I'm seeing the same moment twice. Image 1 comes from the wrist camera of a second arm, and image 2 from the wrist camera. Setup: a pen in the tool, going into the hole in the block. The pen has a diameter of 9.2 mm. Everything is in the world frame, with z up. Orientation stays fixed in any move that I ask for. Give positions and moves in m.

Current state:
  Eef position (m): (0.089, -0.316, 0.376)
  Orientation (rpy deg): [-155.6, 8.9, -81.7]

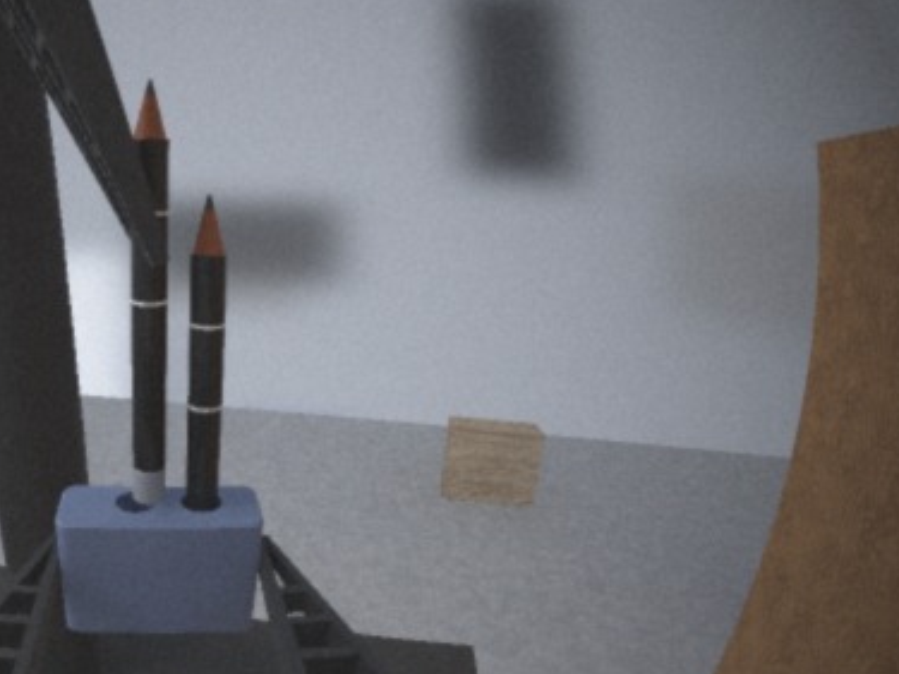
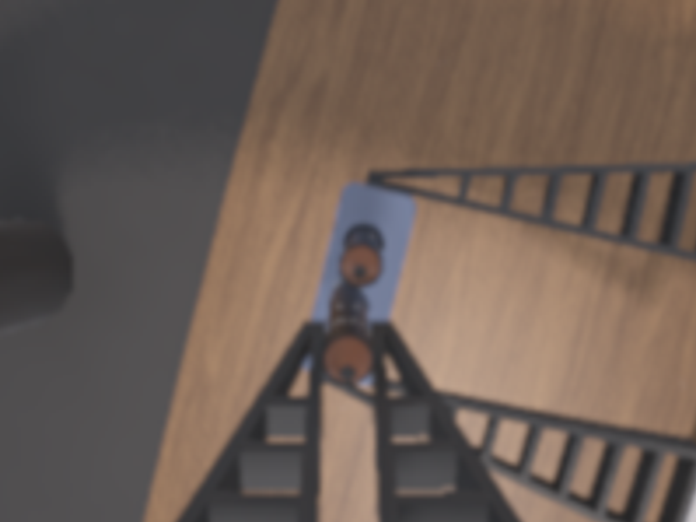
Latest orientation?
[-155.6, 8.9, -81.7]

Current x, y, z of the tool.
(0.089, -0.316, 0.376)
